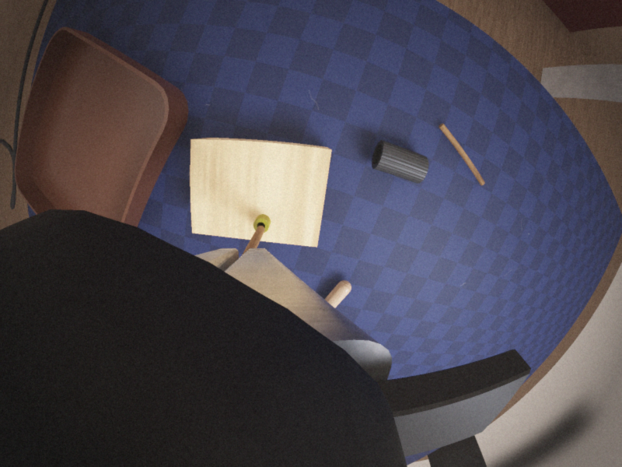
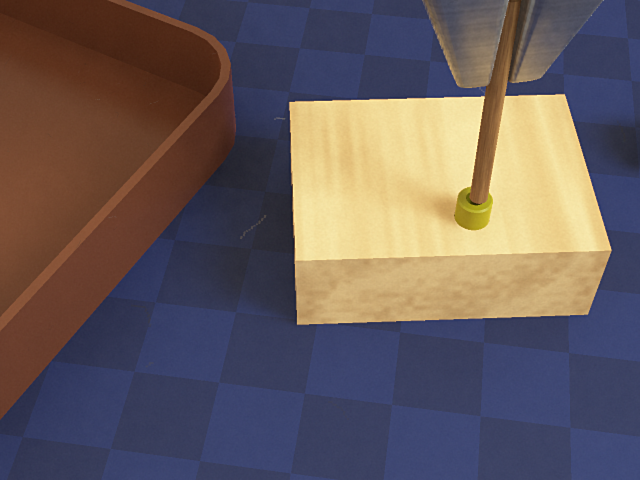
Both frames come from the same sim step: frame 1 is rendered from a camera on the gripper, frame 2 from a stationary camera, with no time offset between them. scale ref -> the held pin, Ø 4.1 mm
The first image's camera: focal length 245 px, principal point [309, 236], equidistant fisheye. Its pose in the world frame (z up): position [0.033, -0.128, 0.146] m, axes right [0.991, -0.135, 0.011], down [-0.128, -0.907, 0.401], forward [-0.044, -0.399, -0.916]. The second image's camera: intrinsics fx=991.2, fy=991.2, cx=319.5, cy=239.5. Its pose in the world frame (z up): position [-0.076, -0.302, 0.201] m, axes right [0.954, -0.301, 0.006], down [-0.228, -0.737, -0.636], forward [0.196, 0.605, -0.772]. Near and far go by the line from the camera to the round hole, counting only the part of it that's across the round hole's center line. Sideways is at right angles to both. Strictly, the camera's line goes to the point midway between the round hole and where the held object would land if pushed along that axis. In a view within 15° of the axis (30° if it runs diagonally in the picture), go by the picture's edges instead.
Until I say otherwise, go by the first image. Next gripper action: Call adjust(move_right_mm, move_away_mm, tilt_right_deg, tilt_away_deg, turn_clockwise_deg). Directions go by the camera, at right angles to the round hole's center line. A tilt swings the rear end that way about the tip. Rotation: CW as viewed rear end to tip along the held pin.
adjust(-0.7, -1.0, 1, 2, 0)
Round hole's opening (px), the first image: [260, 226]
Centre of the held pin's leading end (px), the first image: [260, 229]
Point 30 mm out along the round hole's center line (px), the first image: [248, 253]
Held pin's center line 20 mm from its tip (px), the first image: [252, 245]
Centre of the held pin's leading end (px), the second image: [478, 197]
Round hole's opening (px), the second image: [475, 198]
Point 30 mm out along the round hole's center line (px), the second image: [494, 100]
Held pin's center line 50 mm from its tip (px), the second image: [508, 13]
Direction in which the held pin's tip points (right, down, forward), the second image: [0.01, 0.66, 0.75]
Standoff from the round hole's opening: 0.0017 m
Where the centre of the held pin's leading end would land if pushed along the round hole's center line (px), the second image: [477, 202]
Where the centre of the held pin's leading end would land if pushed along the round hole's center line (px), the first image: [261, 228]
